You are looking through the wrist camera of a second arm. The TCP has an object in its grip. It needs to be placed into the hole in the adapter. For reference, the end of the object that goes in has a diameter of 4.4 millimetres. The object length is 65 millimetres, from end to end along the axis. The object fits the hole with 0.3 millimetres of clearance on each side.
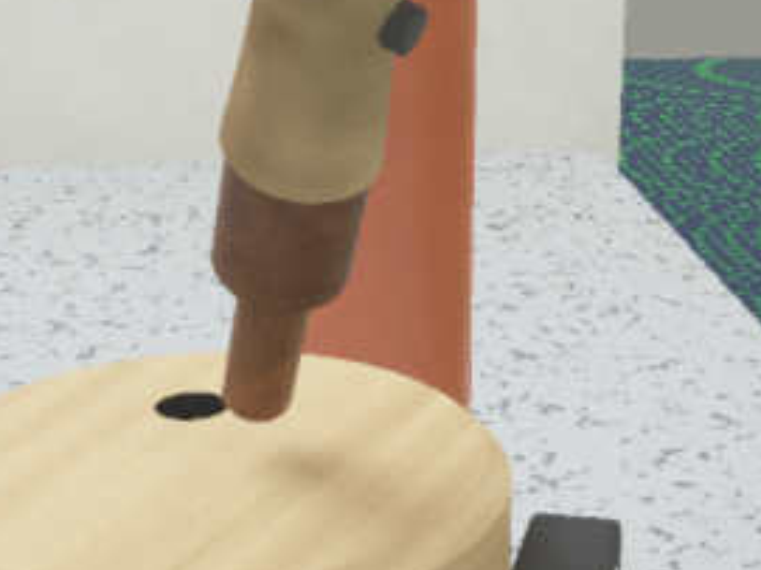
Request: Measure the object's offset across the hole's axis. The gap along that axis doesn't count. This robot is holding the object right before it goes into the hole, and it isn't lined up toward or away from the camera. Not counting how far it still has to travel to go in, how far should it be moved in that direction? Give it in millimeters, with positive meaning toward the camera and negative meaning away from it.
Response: -9 mm
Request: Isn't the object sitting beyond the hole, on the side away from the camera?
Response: No
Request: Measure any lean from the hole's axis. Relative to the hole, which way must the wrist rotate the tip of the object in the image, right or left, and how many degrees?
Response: Right, 7 degrees
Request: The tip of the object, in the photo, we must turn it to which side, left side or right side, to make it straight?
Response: right
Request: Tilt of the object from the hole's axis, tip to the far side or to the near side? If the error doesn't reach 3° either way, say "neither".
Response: Far side
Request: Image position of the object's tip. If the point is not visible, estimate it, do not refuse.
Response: (256, 396)
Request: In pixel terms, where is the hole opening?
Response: (192, 405)
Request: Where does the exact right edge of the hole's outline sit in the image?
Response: (229, 403)
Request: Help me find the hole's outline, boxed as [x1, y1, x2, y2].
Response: [153, 391, 229, 420]
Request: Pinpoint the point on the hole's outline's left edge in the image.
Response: (153, 407)
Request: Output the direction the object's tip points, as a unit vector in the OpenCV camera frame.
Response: [-0.31, 0.62, 0.72]
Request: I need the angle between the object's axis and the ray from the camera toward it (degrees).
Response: 37°
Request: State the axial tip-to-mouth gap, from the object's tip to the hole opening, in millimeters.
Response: 4 mm
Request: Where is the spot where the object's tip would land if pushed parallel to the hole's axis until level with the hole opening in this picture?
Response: (259, 455)
